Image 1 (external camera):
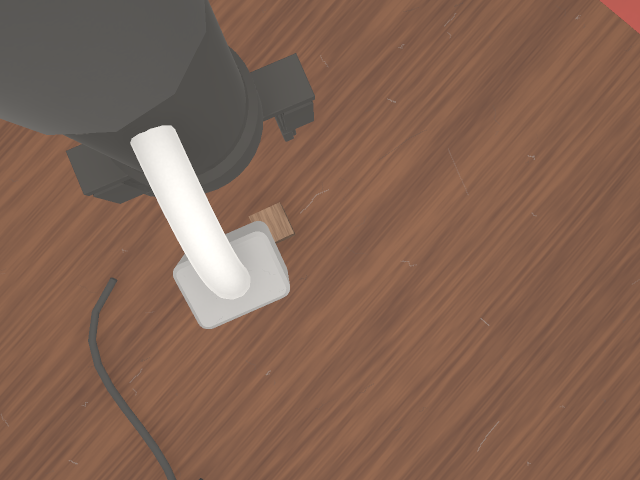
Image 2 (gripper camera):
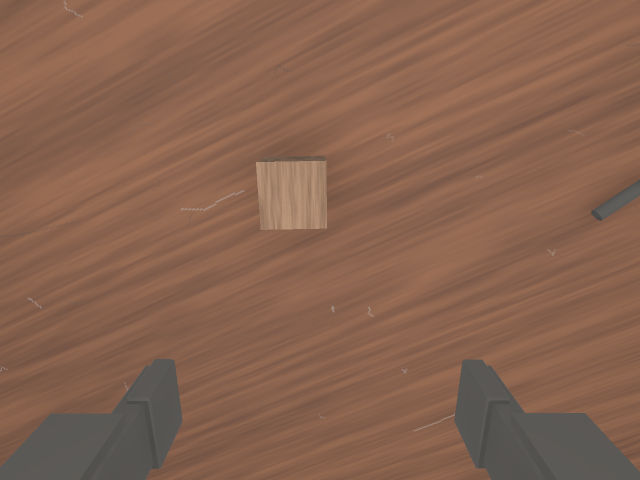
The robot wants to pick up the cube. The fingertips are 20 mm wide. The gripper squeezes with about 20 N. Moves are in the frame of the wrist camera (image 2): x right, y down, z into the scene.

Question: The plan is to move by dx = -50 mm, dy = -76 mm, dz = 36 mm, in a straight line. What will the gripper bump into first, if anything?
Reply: The cube

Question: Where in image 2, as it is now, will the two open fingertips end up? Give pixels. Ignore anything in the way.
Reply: (88, 162) and (297, 162)

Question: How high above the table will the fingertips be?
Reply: 8 mm

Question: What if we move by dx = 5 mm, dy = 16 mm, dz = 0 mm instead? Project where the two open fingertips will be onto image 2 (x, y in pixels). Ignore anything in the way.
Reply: (195, 446) and (473, 446)

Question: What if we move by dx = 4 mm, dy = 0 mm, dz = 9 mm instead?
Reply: (201, 379) and (457, 379)

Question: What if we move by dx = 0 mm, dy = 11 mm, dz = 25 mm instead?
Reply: (205, 393) and (431, 393)
